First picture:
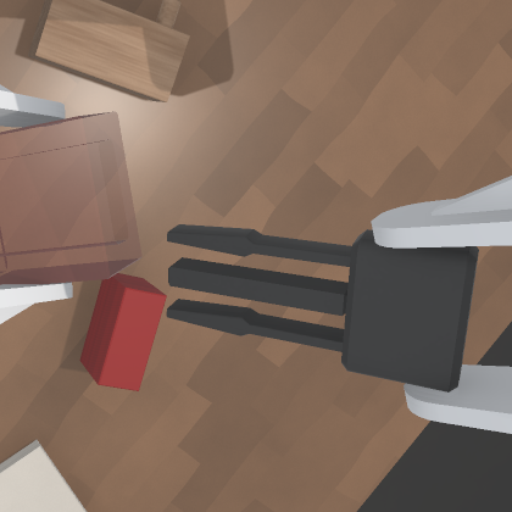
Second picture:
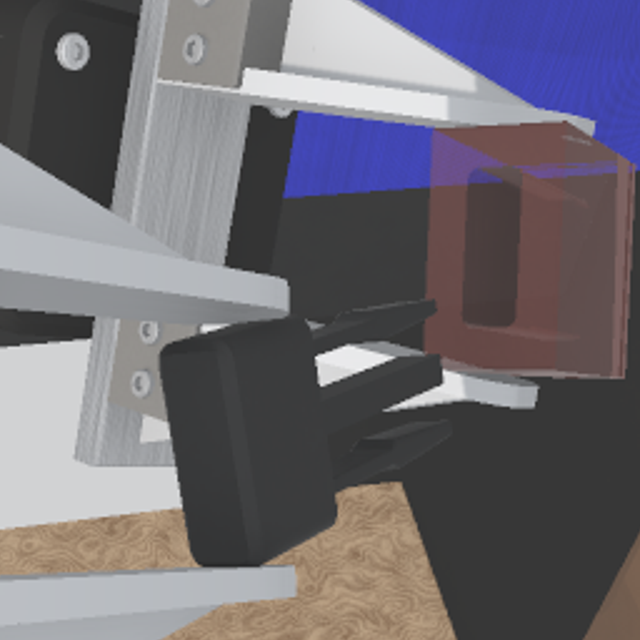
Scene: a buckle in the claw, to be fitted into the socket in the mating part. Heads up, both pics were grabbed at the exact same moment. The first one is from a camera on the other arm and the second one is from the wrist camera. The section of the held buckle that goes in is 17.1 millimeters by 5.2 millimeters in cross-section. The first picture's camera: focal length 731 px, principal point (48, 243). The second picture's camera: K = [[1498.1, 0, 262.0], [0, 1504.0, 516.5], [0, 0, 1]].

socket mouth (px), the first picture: (114, 191)
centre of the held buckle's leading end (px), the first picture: (173, 271)
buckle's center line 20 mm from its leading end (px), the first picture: (292, 290)
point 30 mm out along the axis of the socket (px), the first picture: (285, 166)
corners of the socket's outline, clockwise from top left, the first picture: (97, 141), (112, 138), (129, 238), (115, 245)
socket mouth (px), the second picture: (491, 247)
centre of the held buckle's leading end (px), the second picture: (423, 369)
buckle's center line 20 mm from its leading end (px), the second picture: (336, 405)
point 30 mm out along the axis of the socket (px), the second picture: (392, 215)
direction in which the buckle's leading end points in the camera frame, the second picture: [0.53, -0.26, 0.81]
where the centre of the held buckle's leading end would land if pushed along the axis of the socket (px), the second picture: (454, 372)
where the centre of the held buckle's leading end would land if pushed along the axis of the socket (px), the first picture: (119, 275)

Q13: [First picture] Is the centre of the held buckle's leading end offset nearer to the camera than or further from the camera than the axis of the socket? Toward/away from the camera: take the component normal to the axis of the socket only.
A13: nearer

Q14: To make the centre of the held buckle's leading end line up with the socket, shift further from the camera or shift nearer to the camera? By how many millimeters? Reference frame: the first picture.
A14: 2 mm further

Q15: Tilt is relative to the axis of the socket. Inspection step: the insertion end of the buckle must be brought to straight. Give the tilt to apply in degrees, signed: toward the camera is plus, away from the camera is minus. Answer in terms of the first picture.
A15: 3°

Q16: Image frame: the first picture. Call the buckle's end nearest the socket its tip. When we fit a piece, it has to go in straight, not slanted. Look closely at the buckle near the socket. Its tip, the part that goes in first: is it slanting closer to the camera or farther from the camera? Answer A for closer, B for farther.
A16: B

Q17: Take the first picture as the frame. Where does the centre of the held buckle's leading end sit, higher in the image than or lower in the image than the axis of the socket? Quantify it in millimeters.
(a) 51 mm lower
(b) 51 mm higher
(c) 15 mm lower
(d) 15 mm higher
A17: c

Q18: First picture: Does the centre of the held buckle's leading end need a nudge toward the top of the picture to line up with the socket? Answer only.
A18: yes

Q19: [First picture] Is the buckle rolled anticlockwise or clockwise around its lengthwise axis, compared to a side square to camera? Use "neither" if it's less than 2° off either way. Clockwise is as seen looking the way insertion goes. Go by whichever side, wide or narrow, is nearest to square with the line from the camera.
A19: anticlockwise

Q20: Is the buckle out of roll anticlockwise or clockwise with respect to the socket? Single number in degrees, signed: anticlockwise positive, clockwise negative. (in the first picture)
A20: +5

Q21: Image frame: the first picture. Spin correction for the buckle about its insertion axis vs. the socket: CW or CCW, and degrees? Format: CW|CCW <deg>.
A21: CW 5

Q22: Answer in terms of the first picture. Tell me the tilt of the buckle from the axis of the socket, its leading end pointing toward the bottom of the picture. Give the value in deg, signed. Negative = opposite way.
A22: -13

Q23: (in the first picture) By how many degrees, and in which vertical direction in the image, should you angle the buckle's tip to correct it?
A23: 13° down

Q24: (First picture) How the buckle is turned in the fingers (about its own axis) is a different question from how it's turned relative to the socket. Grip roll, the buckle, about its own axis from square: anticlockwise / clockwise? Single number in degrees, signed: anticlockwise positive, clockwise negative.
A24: -1
